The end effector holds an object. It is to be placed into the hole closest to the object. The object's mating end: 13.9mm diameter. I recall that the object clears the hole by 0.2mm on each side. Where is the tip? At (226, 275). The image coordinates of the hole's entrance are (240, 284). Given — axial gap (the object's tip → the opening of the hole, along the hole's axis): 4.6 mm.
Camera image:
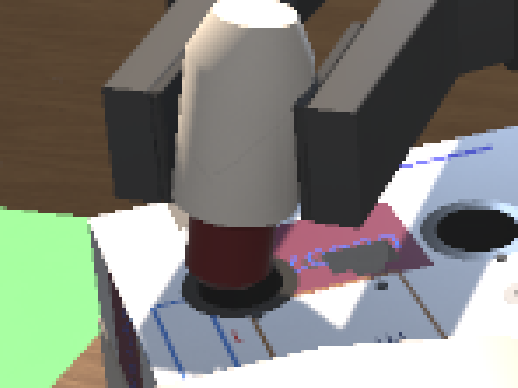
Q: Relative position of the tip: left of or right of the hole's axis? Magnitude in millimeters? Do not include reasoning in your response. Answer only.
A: Left, 2 mm
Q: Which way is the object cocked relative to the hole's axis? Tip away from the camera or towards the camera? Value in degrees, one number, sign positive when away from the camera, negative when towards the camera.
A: -3
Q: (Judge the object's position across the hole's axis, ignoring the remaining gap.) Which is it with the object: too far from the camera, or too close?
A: Too close to the camera, 4 mm.
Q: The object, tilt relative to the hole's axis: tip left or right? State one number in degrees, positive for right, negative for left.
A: -10
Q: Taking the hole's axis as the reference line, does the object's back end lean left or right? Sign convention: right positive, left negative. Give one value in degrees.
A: 10
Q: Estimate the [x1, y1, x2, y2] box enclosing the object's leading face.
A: [196, 260, 256, 290]
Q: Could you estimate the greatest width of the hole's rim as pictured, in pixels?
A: 87 px
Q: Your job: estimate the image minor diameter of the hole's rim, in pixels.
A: 48 px
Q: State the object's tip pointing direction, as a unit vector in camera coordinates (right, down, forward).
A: [-0.10, 0.93, 0.35]
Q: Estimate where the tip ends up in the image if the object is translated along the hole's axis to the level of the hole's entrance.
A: (228, 299)
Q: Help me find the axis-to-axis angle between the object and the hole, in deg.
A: 11 degrees
